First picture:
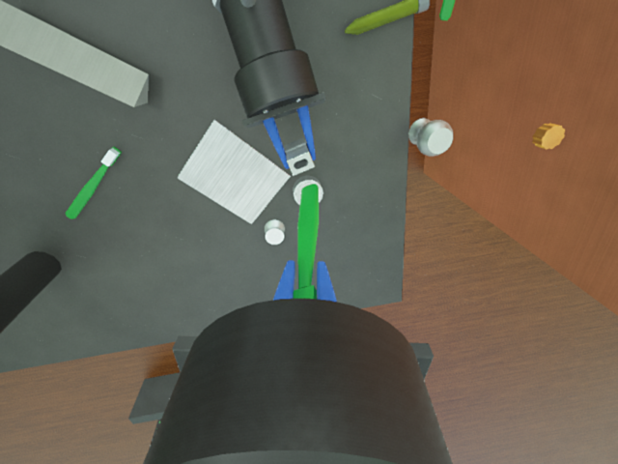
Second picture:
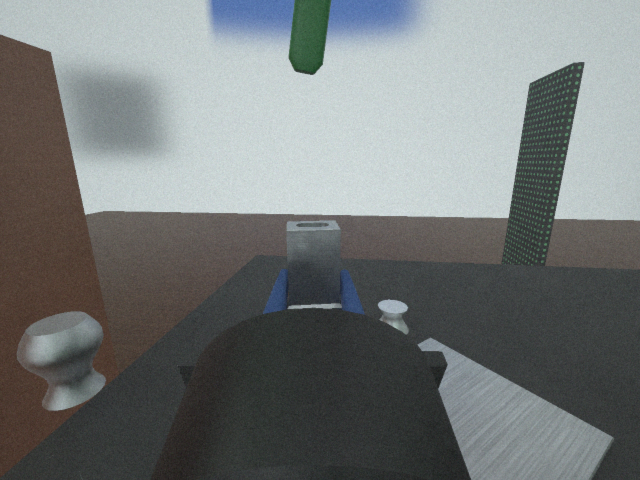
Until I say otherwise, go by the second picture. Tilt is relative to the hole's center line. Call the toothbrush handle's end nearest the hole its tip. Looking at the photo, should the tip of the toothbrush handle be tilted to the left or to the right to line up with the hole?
To the right.
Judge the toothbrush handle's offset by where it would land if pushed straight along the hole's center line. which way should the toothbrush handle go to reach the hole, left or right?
right
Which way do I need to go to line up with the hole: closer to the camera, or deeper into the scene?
Closer to the camera.
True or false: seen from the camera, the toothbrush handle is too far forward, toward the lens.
False
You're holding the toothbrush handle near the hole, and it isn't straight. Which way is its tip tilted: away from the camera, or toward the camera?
toward
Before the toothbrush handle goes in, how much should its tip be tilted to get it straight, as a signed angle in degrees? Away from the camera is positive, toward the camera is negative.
+5°
